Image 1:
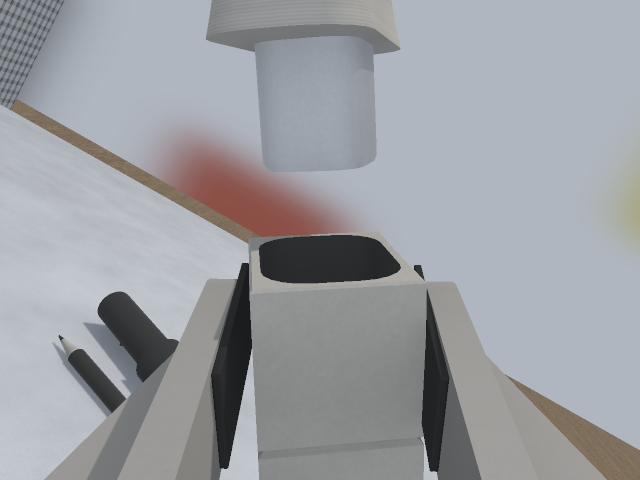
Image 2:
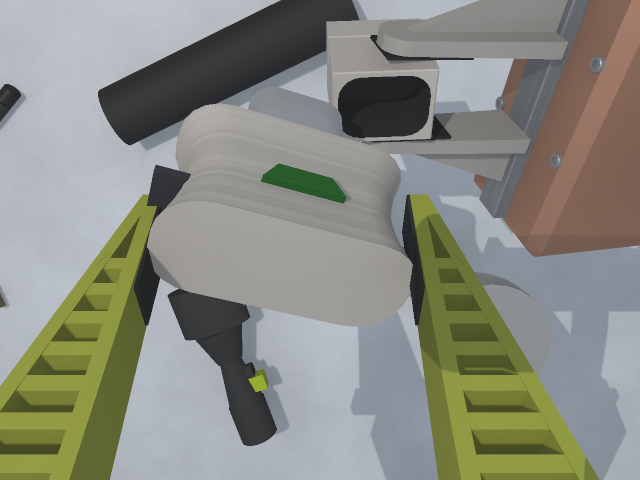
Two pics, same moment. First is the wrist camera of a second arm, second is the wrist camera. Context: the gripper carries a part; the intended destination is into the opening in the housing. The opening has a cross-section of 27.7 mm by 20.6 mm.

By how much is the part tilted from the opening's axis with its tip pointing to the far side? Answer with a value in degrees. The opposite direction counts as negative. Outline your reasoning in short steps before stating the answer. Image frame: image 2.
If it were straight, the part would be seen about 31° from end-on
It's seen about 33° from end-on
Its rear end leans 33 - 31 = 2° to the far side, so its tip points to the near side
=> -2

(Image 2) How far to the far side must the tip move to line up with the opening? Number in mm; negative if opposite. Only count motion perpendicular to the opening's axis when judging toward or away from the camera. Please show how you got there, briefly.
Image 2: tip at (292, 121), opening at (383, 107)
Image 1: tip at (323, 164), opening at (325, 255)
Let g be the gap along the axis, d the offset away from image 2's camera, and s the offset to the right in image 2
s ≈ -26.8 mm
In image 2 it looks -2.6 mm out along the axis: 0.52 g + 0.85 d + 0.12 s = -2.6
In image 1 it looks 17.8 mm out along the axis: 0.97 g - 0.06 d - 0.25 s = 17.8
Solving: g = 11.1 mm, d = -6.0 mm
=> 6.0

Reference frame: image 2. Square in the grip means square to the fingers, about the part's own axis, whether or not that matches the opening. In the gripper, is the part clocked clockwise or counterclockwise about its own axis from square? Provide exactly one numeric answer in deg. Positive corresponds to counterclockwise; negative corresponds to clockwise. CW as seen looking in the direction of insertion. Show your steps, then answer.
Across its tip, its midline runs from (249, 108) to (334, 133)
Square in the fingers, that would run from (248, 121) to (337, 121)
So it's rolled about 19° clockwise
=> -19

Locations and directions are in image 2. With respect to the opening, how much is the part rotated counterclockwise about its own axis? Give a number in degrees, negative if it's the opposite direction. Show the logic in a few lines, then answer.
Across its tip, its midline runs from (249, 108) to (334, 133)
Matched to the opening, that would run from (248, 122) to (337, 120)
So it's rolled about 20° clockwise
=> -20

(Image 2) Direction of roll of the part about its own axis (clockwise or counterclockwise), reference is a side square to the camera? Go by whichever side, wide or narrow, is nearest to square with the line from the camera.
Clockwise

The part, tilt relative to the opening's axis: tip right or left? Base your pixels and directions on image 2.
Right

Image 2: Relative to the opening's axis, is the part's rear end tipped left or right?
Left
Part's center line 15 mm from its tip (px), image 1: (319, 86)
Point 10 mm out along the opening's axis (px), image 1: (323, 192)
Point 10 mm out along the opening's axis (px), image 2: (387, 125)
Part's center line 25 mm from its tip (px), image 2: (289, 175)
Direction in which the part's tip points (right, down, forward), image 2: [0.00, -0.69, 0.72]
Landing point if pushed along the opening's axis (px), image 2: (292, 102)
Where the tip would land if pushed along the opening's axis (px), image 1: (324, 219)

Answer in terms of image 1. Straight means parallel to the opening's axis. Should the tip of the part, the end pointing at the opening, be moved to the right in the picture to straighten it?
No

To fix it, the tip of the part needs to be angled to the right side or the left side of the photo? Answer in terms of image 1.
It needs to be angled to the left side.
